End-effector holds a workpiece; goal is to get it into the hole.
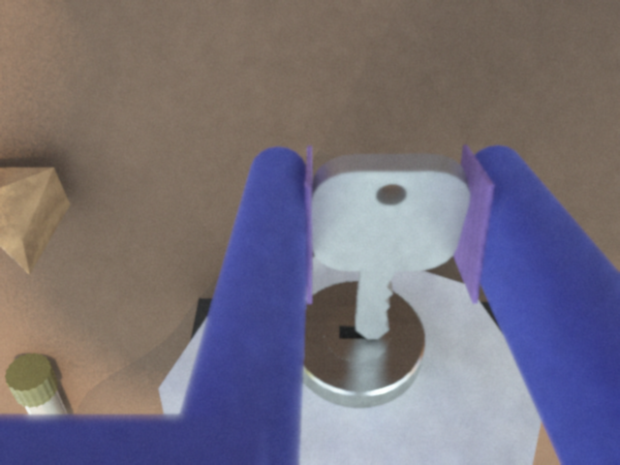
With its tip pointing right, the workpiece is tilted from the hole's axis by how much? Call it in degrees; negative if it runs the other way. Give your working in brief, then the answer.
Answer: Tip at [372, 333]
30 mm back along its center line: [385, 221]
If it were straight, that would be at [383, 215]
The difference has a component of 2.9 px right
At about 7.2 px/mm, that's 2.9 / 7.2 = 0.4 mm
Its tail end leans asin(0.4 / 30) = 1° that way, so its tip points left
=> -1
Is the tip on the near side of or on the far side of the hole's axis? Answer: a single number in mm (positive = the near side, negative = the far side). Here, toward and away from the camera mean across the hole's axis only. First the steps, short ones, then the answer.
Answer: Tip at [372, 333], hole at [357, 332]
Gap along the axis ≈ 1.1 mm
Pushed straight in, it lands at [371, 336]
Its miss has a component of 2.7 px to the near side
Scale that way ≈ 4.73 px/mm
Offset = 2.7 / 4.73 = 0.6 mm
=> +0.6
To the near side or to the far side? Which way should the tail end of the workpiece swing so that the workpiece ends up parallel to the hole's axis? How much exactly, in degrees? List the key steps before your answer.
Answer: If it were straight, the workpiece would be seen about 33° from end-on
It's seen about 31° from end-on
Its tail end leans 33 - 31 = 2° to the near side, so its tip points to the far side
=> far side, 2°
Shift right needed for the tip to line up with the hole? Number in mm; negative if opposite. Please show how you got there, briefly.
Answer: Tip at [372, 333], hole at [357, 332]
Gap along the axis ≈ 1.1 mm
Pushed straight in, it lands at [371, 336]
Its miss has a component of 14.6 px right
Scale that way ≈ 5.59 px/mm
Offset = 14.6 / 5.59 = 2.6 mm
=> -2.6
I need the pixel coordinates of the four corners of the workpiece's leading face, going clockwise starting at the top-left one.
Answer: [366, 327], [377, 327], [377, 338], [367, 338]
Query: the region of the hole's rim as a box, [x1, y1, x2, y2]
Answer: [339, 325, 376, 339]
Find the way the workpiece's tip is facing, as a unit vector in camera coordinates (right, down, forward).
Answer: [0.02, 0.65, 0.76]
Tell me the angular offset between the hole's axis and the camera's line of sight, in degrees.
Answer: 33°
